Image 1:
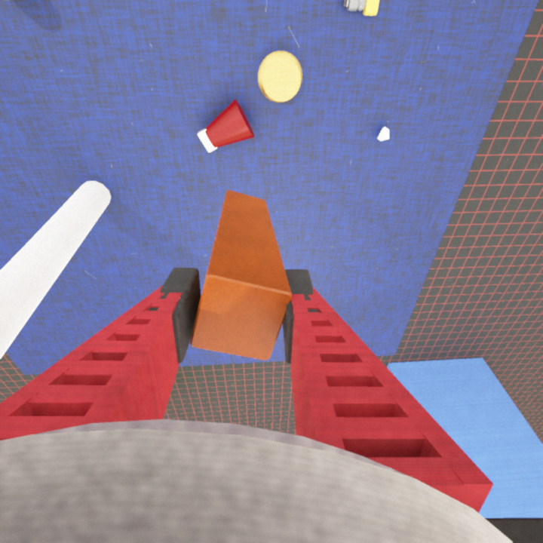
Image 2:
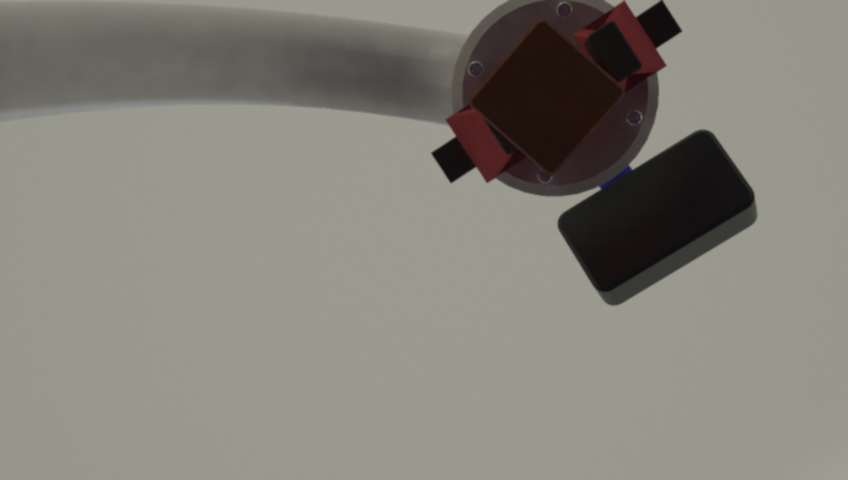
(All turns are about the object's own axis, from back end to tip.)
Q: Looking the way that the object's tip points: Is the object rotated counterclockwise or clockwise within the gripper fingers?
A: Clockwise

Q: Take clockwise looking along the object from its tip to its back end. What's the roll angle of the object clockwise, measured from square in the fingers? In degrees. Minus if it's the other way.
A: -15.4
